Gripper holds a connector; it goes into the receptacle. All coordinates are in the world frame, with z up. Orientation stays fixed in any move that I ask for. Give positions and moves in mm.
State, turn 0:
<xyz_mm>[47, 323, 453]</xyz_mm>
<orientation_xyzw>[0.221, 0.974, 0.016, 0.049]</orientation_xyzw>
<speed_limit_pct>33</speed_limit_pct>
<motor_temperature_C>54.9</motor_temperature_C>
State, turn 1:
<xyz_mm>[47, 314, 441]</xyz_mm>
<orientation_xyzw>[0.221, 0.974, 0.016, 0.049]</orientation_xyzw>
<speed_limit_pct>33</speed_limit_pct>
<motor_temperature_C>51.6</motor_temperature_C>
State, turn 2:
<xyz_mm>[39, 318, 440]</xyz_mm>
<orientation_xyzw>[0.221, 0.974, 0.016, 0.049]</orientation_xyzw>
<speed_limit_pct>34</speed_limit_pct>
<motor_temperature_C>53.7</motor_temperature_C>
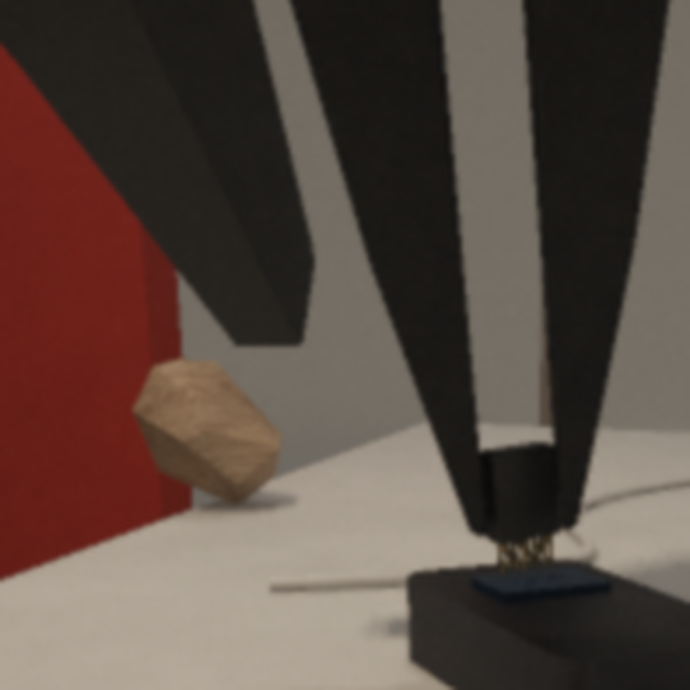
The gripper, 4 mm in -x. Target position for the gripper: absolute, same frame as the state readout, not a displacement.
[35, 318, 440]

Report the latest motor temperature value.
53.7 C

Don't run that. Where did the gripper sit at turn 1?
[47, 314, 441]
